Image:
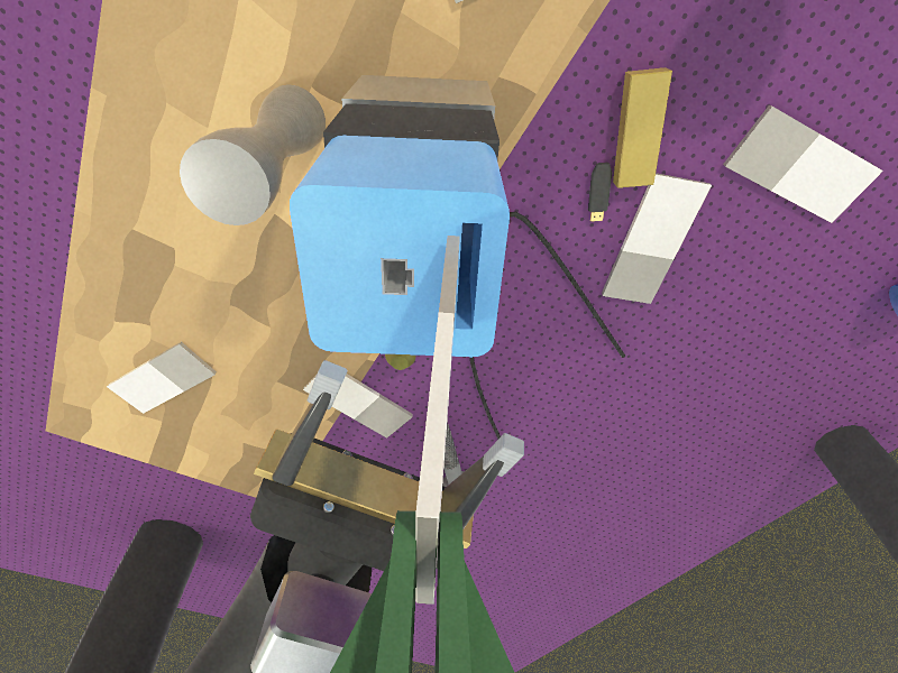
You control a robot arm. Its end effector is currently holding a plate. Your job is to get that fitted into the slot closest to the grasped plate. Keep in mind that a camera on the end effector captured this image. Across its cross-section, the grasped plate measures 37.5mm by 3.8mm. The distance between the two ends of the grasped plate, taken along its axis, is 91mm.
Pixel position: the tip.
(450, 286)

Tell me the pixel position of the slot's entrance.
(467, 280)

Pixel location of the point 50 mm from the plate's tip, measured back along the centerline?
(440, 402)

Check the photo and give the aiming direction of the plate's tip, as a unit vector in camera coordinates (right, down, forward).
[0.06, -0.67, 0.74]

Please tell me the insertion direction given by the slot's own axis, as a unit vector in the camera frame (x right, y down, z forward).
[0.01, -0.60, 0.80]

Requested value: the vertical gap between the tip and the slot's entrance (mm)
2 mm

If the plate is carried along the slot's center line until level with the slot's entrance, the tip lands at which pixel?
(450, 283)

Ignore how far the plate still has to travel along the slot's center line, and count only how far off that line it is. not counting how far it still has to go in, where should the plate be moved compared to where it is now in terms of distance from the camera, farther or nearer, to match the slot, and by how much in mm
nearer, 1 mm

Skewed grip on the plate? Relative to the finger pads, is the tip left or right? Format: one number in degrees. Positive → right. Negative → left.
3

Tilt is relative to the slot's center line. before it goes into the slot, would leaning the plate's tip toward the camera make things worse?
yes

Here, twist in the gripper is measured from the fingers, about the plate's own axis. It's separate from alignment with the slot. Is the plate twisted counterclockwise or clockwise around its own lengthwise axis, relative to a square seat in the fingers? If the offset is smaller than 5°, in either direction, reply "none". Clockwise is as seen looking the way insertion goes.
none

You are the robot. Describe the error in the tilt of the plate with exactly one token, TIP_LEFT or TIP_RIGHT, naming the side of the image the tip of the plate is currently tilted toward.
TIP_RIGHT
